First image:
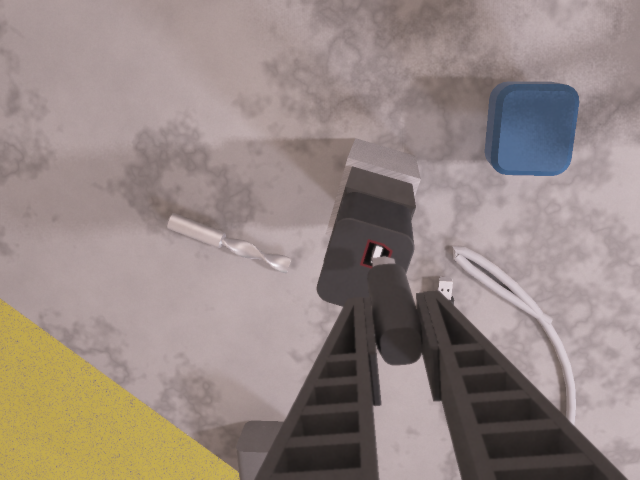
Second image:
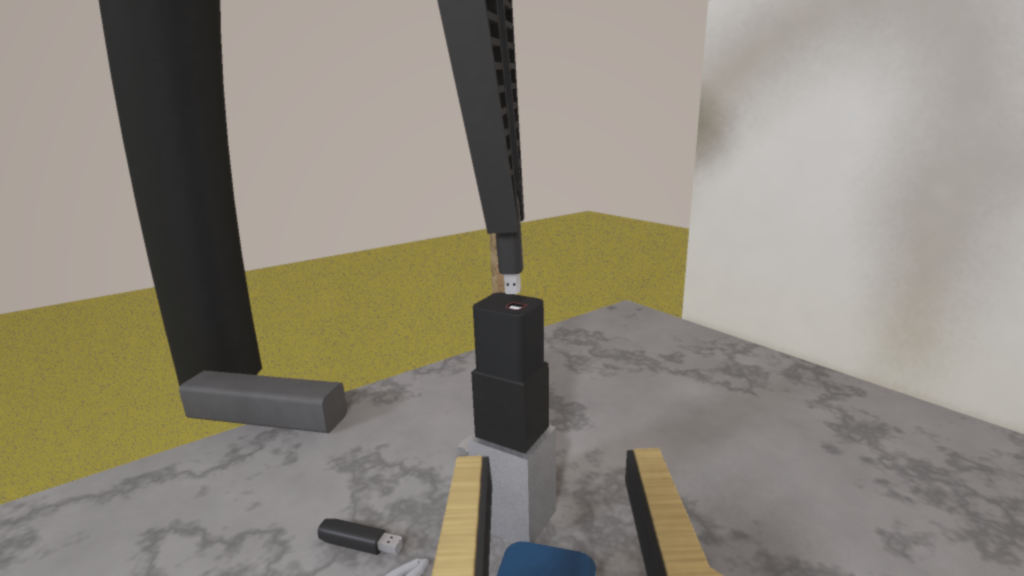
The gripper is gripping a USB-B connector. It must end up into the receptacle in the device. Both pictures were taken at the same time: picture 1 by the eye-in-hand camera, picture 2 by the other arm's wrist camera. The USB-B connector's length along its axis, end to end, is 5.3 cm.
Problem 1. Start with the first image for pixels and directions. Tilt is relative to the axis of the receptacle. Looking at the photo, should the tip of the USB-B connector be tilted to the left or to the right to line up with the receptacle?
To the right.

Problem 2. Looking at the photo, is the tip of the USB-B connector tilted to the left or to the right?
To the left.

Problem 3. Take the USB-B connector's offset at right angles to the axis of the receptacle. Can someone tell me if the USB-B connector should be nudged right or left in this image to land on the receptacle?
It should be nudged left.

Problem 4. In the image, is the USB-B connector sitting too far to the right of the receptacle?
Yes

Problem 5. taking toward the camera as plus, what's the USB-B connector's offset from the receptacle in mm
-0.6 mm

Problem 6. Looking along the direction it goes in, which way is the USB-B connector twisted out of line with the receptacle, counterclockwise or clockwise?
It's twisted 21.7° counterclockwise out of line.
